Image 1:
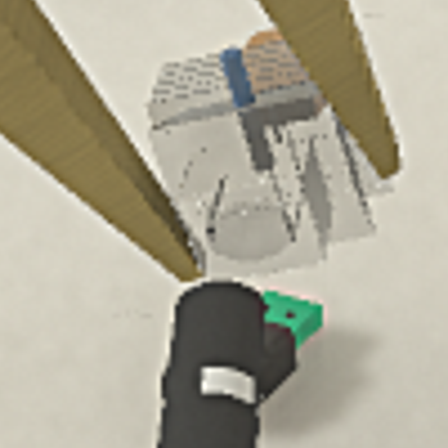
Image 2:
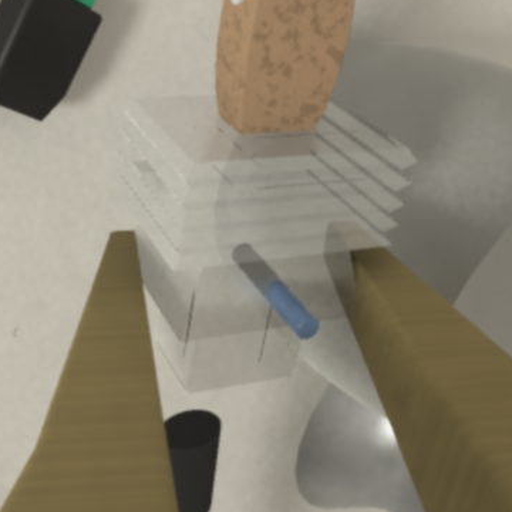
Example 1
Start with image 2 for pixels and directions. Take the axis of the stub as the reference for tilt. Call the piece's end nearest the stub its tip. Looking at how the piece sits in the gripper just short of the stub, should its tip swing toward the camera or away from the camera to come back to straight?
Its tip should swing 3° away from the camera.

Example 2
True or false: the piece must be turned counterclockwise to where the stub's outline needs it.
True

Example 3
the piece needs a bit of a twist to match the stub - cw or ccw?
ccw

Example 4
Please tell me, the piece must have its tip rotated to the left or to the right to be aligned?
To the right.

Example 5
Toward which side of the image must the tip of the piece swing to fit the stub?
Right

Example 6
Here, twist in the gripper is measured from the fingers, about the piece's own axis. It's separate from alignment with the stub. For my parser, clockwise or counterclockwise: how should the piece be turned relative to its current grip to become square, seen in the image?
clockwise

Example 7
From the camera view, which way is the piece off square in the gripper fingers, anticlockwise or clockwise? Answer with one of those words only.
anticlockwise

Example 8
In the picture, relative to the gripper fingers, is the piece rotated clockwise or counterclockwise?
It's rotated counterclockwise.

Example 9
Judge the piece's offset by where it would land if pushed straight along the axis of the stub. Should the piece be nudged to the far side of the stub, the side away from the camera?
No

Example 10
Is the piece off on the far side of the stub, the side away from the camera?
Yes

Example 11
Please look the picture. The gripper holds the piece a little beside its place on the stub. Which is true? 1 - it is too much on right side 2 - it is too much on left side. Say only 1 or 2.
1

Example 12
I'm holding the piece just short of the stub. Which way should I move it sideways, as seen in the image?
Left.

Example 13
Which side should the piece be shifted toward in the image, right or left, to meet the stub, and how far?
Left, 4 mm
